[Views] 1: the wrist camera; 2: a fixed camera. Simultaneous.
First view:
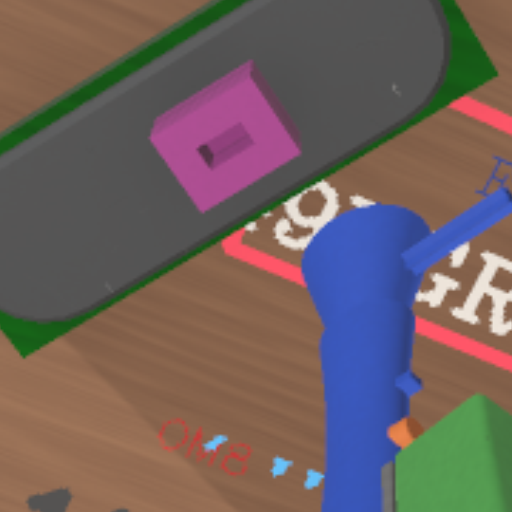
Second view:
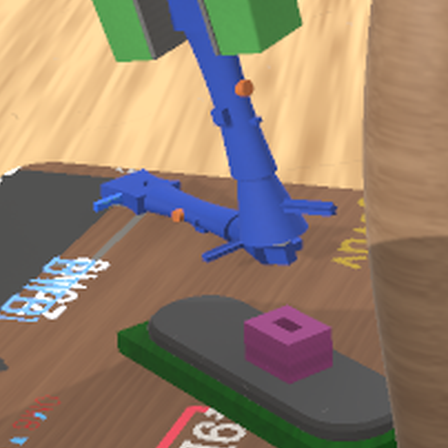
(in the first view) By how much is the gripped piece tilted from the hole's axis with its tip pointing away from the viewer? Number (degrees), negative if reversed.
-14
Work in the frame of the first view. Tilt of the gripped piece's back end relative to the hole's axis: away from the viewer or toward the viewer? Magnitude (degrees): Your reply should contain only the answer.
Away, 14°
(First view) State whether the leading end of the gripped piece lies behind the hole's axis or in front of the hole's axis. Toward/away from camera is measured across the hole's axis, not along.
Behind
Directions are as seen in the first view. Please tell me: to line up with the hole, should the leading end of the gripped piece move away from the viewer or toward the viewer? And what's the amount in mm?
Toward, 2 mm
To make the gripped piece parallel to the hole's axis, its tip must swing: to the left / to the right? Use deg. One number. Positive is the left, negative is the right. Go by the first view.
3
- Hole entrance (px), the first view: x=225, y=146
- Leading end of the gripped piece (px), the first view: x=366, y=221
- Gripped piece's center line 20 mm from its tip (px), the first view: x=367, y=365
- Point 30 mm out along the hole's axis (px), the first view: x=211, y=255
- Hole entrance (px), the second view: x=287, y=324
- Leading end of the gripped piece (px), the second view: x=283, y=261
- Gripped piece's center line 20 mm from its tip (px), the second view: x=247, y=150
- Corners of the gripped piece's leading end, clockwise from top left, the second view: x=268, y=263, x=276, y=257, x=297, y=259, x=289, y=265
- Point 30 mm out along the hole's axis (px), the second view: x=281, y=162
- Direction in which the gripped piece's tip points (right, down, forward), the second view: [0.26, 0.90, 0.35]
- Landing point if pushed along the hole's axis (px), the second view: x=286, y=361
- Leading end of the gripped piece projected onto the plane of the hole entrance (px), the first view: x=356, y=160
